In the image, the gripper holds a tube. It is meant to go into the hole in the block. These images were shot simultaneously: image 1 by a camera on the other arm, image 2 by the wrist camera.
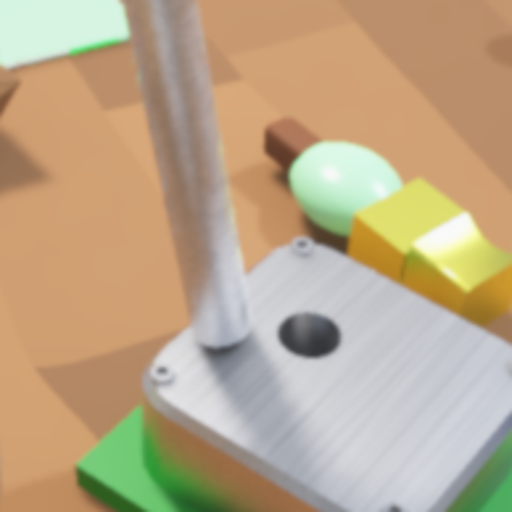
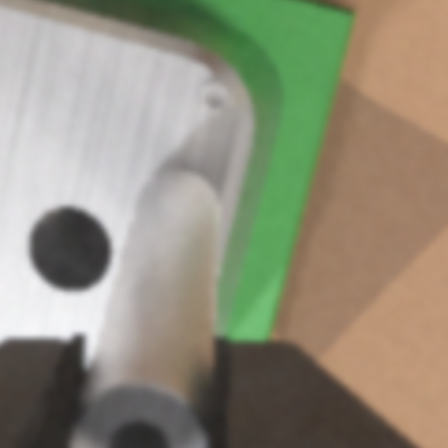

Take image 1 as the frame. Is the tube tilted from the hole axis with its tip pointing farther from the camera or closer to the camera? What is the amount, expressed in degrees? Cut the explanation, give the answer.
3 degrees closer
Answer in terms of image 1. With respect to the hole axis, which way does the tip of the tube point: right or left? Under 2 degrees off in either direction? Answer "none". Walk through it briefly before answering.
Tip at (221, 325)
50 mm back along its center line: (174, 78)
If it were straight, that would be at (238, 91)
The difference has a component of 66.1 px left
At about 6.61 px/mm, that's 66.1 / 6.61 = 10.0 mm
Its tail end leans asin(10.0 / 50) = 12° that way, so its tip points right
So: right
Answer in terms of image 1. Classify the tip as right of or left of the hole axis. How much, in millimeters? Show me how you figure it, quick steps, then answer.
Tip at (221, 325), hole at (309, 335)
Gap along the axis ≈ 1.3 mm
Pushed straight in, it lands at (221, 330)
Its miss has a component of 88.2 px left
Scale that way ≈ 5.58 px/mm
Offset = 88.2 / 5.58 = 15.8 mm
So: 15.8 mm left
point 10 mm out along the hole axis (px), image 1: (315, 294)
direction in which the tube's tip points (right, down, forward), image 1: [0.13, 0.68, 0.72]
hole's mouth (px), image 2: (69, 249)
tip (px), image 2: (176, 212)
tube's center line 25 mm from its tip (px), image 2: (169, 259)
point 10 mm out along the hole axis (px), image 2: (45, 268)
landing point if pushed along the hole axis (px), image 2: (179, 210)
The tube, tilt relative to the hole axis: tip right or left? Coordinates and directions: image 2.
left
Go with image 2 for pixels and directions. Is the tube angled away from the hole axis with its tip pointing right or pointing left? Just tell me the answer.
left
